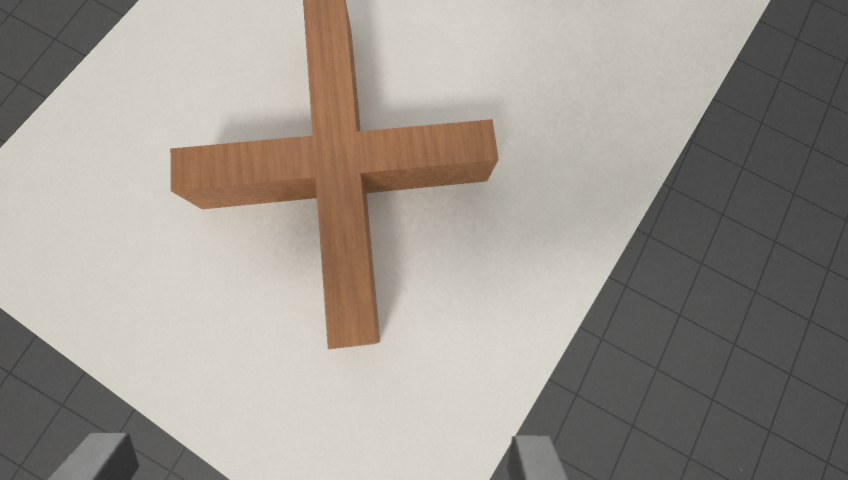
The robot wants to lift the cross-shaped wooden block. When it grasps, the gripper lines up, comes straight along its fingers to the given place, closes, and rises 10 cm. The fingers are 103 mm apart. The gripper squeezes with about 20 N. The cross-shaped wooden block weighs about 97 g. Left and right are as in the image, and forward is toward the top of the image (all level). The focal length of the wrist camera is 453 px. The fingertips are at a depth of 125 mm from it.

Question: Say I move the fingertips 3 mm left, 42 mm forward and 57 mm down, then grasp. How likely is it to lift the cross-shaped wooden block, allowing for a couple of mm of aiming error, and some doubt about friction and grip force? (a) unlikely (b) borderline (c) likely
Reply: c
